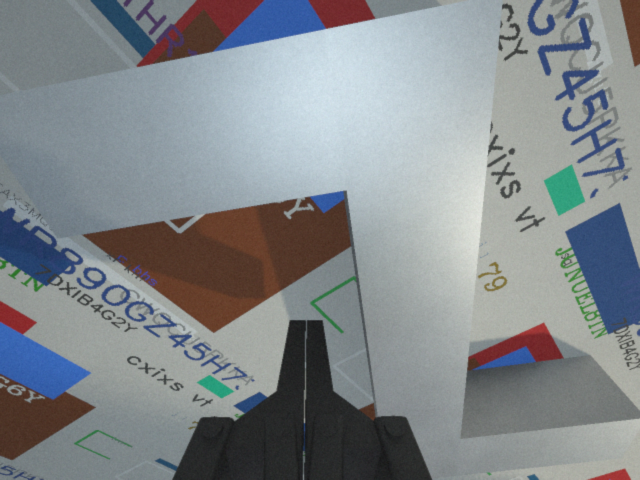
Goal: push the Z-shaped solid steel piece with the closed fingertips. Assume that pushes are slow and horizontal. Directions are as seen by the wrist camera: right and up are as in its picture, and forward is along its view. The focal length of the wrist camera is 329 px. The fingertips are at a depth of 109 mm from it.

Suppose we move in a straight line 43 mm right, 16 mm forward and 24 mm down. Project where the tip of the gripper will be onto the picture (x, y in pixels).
[422, 390]

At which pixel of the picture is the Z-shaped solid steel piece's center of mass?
[407, 315]

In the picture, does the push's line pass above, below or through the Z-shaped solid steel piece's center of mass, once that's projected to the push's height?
Below it

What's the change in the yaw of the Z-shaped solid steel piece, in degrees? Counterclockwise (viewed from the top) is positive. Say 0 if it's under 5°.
7

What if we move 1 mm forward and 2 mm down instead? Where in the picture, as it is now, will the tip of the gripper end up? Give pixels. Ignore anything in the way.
[306, 344]

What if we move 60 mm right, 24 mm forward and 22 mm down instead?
[455, 374]

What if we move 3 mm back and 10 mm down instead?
[305, 372]

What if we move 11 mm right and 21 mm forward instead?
[337, 322]

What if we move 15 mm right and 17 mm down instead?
[352, 390]
